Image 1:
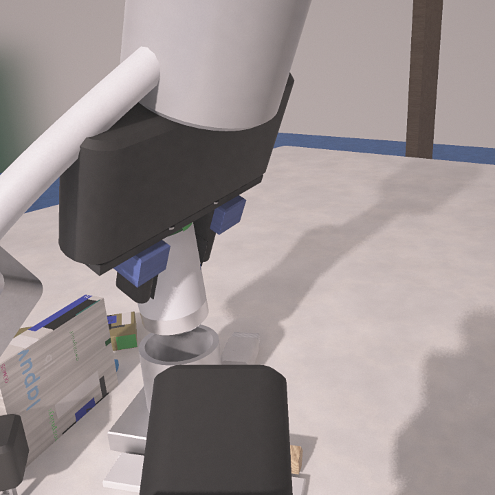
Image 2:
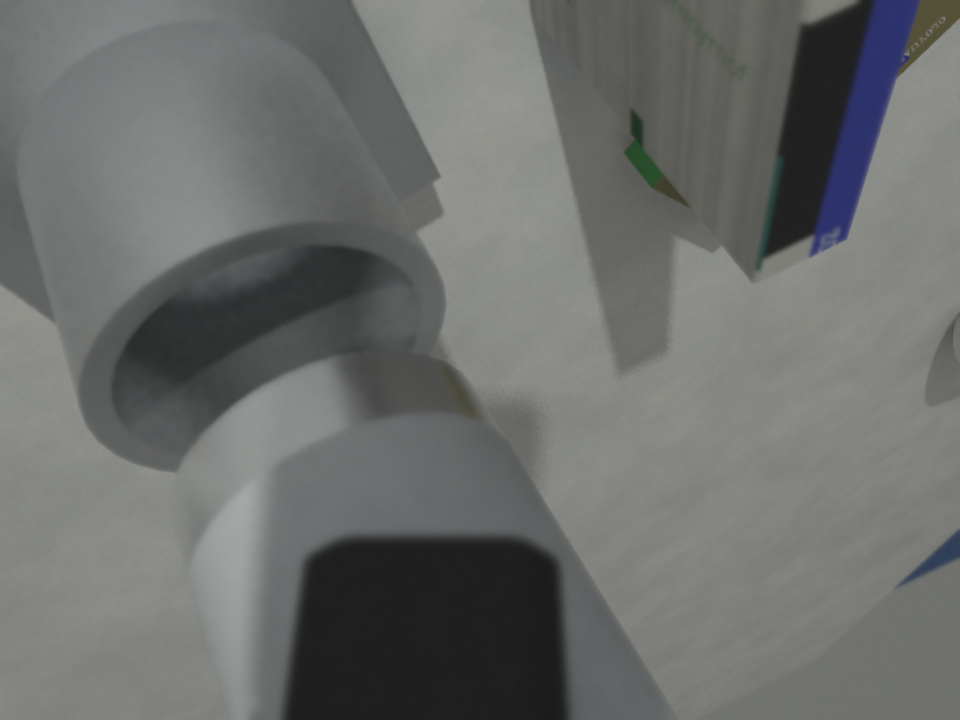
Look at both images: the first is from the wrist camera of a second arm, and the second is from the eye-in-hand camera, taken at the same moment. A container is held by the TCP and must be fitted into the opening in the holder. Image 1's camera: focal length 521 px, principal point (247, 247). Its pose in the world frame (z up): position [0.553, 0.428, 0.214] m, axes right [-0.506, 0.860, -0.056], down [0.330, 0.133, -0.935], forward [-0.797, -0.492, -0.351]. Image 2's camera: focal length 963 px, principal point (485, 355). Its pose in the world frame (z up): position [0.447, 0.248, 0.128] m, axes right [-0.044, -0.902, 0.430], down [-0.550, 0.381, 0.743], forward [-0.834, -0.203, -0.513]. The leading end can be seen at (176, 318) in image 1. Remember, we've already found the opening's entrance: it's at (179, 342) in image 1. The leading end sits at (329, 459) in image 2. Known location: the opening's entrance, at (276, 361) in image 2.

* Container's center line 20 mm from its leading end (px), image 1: (170, 289)
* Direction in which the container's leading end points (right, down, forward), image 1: [0.12, 0.89, 0.43]
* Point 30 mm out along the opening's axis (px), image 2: (360, 559)
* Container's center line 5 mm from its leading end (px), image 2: (343, 490)
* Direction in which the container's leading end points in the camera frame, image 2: [-0.43, -0.67, 0.60]
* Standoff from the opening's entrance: 16 mm
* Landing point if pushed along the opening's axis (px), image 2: (288, 364)
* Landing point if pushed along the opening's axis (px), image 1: (179, 341)
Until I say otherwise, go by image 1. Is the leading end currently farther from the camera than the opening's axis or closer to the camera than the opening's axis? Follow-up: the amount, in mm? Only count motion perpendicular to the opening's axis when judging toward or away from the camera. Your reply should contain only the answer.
2 mm farther
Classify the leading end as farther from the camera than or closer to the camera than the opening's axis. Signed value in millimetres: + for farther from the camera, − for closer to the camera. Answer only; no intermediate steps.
2
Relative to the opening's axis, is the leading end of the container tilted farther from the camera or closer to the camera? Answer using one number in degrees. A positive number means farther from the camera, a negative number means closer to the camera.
4
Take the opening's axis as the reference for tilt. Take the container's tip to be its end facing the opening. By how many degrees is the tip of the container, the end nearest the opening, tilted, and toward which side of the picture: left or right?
5° to the right
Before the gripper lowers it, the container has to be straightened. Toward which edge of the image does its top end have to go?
Right
